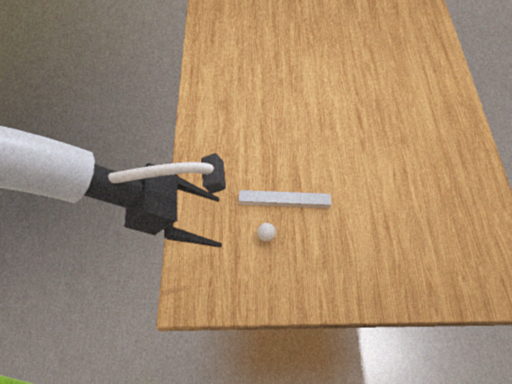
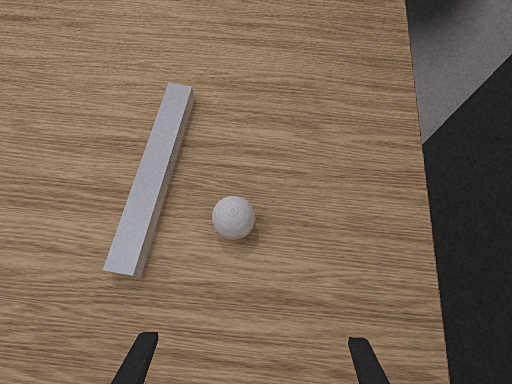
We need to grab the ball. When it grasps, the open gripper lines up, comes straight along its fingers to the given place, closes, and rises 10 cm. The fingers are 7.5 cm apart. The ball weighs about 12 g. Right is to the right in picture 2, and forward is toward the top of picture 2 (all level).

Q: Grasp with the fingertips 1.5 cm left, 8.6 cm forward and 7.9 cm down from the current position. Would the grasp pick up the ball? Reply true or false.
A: false
